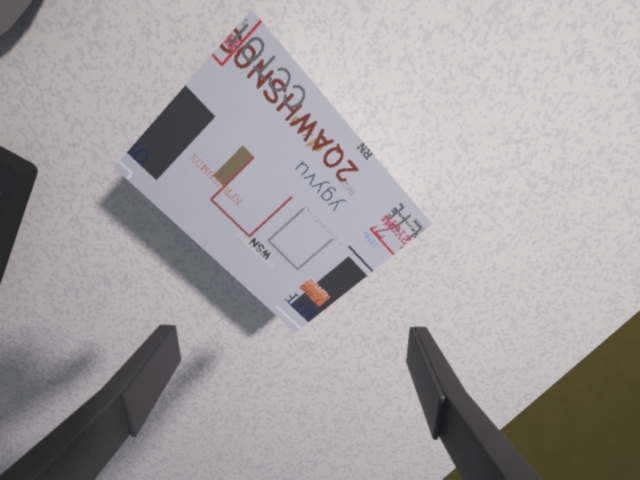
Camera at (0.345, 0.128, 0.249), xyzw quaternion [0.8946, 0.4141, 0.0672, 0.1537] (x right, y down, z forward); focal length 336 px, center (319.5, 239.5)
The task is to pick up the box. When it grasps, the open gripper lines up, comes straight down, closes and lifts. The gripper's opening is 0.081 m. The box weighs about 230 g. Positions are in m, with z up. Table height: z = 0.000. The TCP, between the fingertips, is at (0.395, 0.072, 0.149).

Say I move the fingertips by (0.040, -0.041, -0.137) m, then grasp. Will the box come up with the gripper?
No.

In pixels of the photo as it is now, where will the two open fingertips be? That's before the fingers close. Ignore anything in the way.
(251, 296) and (353, 297)
